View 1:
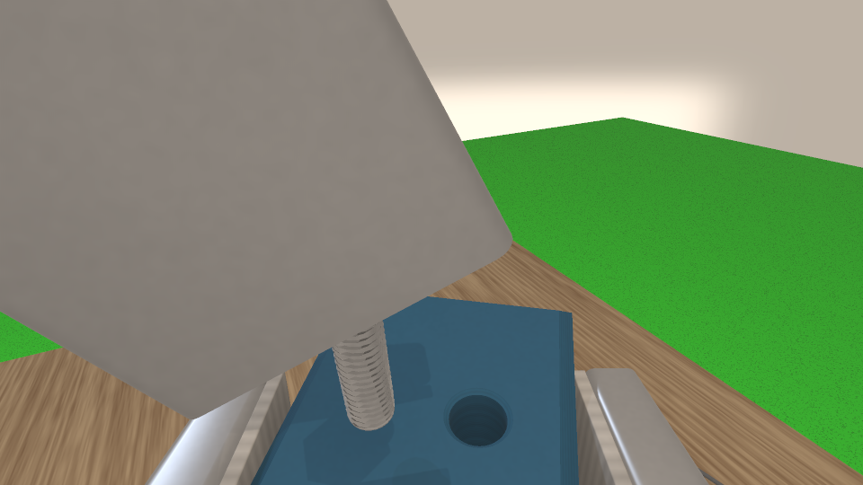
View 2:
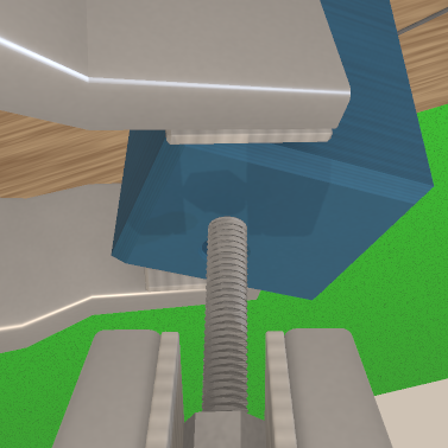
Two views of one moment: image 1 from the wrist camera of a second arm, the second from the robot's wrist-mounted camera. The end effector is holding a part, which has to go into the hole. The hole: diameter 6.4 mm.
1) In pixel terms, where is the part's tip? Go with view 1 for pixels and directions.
(371, 410)

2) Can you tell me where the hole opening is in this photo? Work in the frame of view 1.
(478, 416)

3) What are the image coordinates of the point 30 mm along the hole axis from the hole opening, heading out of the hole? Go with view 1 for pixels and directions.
(483, 166)

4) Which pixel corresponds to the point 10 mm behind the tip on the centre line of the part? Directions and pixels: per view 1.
(359, 343)

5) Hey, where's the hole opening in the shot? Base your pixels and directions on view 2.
(224, 251)

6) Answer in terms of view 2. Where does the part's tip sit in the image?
(227, 226)

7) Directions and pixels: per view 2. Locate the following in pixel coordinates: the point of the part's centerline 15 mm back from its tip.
(225, 339)

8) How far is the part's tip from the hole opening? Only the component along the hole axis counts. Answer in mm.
3 mm

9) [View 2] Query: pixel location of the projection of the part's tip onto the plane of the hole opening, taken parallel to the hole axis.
(227, 206)

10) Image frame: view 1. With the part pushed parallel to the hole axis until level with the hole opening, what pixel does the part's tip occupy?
(374, 428)

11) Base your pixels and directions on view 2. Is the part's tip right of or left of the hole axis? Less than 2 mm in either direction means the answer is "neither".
neither

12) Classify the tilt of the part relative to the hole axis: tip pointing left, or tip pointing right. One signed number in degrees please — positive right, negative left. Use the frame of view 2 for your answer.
0

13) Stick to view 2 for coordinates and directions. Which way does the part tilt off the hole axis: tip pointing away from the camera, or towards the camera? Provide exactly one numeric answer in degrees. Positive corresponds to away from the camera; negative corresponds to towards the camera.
0

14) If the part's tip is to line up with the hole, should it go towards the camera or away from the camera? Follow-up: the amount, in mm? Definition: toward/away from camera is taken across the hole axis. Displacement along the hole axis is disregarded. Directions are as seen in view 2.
11 mm away

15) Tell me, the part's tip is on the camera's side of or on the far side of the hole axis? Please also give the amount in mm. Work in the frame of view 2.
11 mm to the camera's side
